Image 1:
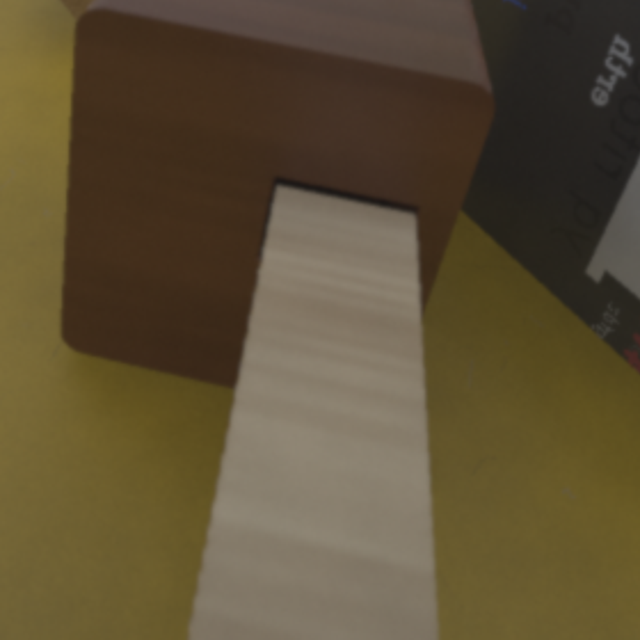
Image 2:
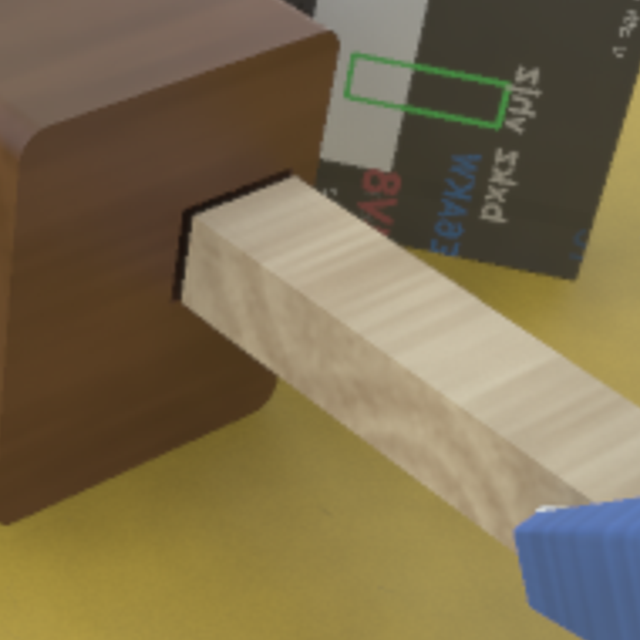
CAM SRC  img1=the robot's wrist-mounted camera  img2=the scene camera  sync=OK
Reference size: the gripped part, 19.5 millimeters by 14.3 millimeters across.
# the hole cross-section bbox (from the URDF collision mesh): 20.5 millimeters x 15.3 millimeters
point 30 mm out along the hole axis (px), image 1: [321, 399]
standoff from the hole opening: 0.2 mm
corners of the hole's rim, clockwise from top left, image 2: [184, 210], [291, 169], [275, 259], [171, 302]
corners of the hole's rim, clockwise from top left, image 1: [275, 177], [418, 208], [393, 288], [258, 258]
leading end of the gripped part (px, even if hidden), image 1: [335, 234]
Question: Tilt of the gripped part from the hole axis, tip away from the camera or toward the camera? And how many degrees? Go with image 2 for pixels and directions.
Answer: 0°
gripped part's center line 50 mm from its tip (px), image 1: [308, 573]
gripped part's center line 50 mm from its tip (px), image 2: [488, 417]
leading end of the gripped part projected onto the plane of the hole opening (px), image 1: [335, 233]
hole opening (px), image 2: [231, 236]
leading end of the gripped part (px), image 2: [232, 235]
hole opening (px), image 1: [335, 234]
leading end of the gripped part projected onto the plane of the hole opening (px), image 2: [231, 234]
